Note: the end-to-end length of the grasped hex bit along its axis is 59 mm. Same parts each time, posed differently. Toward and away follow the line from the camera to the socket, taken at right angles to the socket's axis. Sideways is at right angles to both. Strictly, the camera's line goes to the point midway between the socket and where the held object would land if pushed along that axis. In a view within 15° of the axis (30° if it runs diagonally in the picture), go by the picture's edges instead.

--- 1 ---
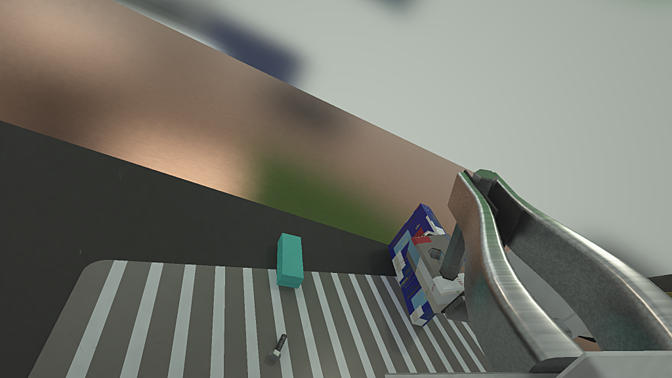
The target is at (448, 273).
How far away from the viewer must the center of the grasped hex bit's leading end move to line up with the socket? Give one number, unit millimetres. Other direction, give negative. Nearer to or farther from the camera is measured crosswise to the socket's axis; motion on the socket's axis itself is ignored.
0
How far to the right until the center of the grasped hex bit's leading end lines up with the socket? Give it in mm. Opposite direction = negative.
0
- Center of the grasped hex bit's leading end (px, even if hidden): (448, 273)

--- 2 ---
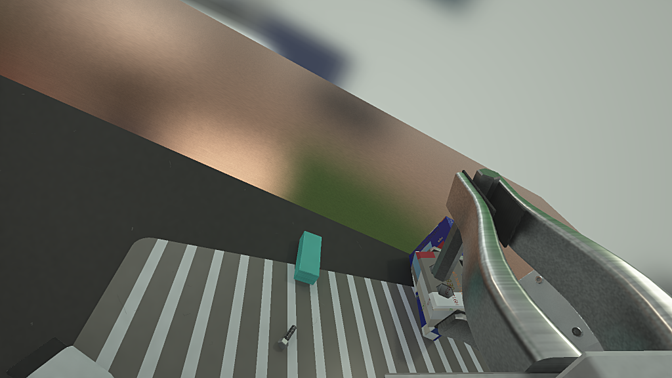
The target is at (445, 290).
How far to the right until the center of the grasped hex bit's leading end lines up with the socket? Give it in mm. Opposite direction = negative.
5
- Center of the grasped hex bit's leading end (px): (440, 275)
